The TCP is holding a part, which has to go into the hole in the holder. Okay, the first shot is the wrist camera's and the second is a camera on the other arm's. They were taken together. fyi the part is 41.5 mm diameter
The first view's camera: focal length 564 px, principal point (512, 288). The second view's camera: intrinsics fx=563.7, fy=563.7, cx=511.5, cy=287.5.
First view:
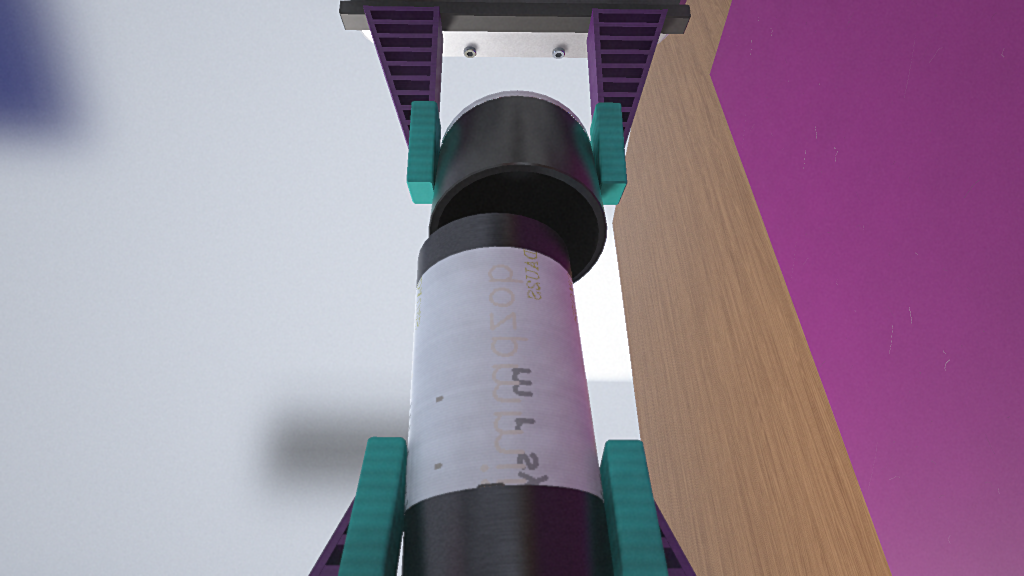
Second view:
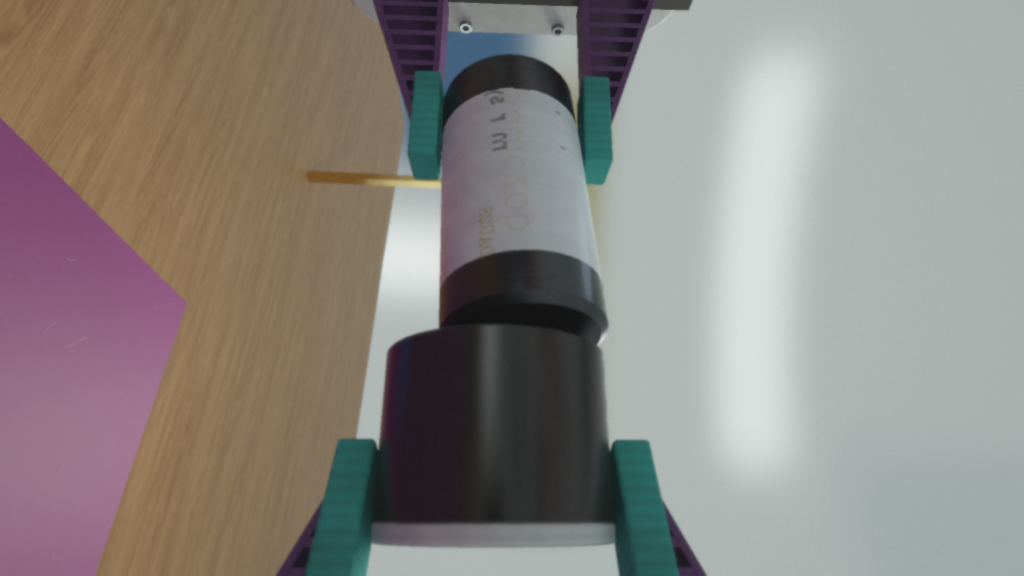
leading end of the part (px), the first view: (493, 258)
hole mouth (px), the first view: (517, 239)
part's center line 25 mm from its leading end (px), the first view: (497, 336)
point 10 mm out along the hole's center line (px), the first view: (518, 264)
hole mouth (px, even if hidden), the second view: (495, 358)
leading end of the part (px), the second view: (524, 342)
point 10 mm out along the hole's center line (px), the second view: (496, 317)
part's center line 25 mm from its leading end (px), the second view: (518, 257)
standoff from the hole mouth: 4.8 mm
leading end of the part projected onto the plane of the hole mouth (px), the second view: (524, 361)
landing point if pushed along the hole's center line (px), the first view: (493, 247)

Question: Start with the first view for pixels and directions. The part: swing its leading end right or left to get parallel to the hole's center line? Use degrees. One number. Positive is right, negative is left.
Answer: +3

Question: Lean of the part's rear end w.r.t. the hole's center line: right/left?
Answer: right

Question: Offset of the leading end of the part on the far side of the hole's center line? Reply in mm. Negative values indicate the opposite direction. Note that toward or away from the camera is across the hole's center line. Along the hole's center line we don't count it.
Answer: +2.8

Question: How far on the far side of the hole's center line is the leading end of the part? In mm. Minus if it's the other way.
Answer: +2.8

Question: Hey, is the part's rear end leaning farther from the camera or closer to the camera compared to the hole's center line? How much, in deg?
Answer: 10° farther

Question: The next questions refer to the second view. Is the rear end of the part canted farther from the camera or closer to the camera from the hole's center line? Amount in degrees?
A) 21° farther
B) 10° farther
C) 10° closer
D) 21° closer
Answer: B
